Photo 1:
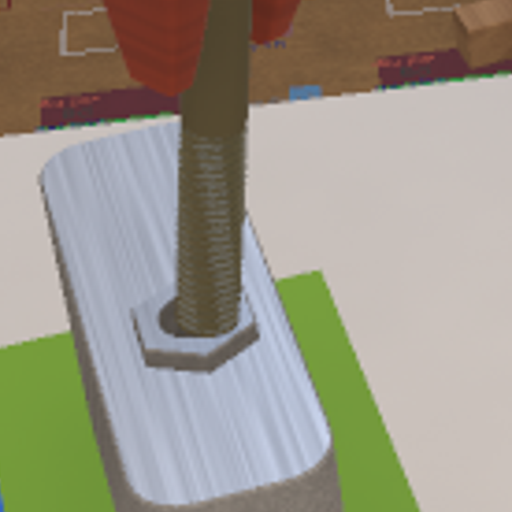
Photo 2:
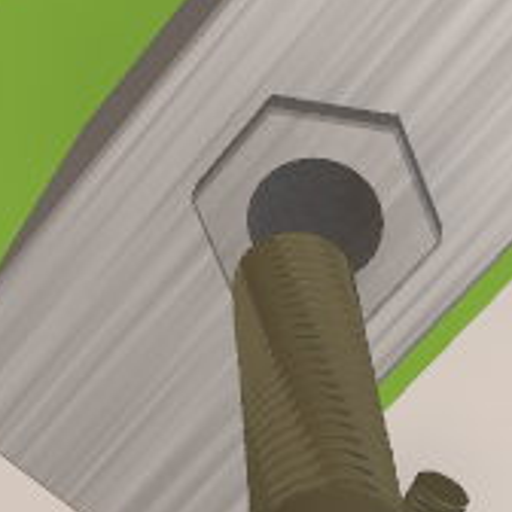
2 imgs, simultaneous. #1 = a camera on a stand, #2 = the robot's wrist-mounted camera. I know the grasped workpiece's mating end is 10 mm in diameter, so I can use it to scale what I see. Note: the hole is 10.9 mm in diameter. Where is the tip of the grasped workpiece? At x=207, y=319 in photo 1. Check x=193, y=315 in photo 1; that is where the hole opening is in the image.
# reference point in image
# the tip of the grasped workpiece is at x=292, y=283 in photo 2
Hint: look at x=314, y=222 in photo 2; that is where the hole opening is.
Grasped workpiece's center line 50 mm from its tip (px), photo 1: x=216, y=31
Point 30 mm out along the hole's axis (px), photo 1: x=165, y=157
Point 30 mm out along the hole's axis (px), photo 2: x=281, y=391
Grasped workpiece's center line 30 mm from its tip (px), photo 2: x=324, y=501
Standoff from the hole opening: 2 mm
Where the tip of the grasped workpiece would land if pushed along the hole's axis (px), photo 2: x=295, y=272
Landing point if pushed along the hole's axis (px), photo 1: x=209, y=330
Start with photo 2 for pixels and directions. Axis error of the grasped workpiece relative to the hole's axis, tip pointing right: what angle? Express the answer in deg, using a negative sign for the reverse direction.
-9
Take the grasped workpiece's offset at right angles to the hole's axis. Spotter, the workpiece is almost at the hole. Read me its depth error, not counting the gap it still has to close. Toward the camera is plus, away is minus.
-5 mm
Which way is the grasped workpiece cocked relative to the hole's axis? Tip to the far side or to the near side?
Near side
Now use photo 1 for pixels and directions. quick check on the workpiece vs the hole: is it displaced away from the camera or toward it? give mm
toward the camera, 4 mm
